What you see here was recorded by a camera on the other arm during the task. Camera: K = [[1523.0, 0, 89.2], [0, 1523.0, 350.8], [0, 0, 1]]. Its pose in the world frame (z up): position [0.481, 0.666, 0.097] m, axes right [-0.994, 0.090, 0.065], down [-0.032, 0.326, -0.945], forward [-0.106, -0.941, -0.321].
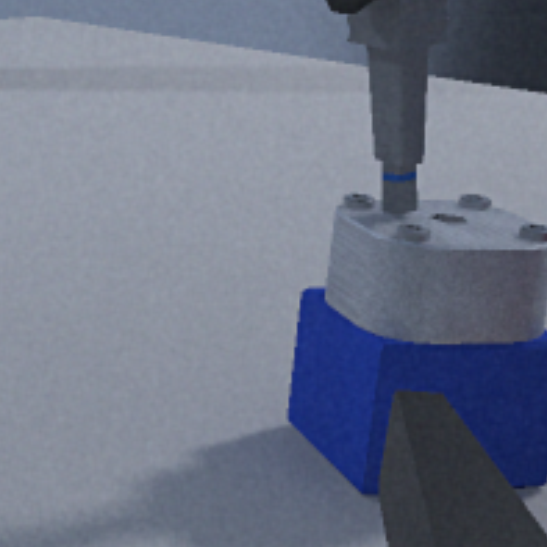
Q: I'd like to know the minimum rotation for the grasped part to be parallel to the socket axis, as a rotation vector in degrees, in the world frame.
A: [2, -9, 0]

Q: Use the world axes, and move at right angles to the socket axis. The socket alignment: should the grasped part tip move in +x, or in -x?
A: -x

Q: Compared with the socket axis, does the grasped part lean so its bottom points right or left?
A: right

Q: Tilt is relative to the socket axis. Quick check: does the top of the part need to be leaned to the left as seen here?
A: No.

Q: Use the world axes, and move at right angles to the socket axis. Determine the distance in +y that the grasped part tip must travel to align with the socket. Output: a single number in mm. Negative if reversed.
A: 1

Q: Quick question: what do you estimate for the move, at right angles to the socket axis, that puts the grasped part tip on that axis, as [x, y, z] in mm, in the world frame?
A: [-8.5, 0.6, 0.0]

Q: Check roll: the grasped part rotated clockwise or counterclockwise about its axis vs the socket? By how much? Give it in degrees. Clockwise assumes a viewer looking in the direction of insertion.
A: Can't tell exactly from this view: somewhere between 5° clockwise and 33° counterclockwise. I'd look again from closer, or from another side.
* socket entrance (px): (449, 218)
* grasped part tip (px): (399, 209)
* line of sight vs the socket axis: 77°
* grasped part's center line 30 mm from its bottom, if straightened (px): (423, 26)
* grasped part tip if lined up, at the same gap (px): (450, 212)
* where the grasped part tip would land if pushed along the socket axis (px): (398, 215)
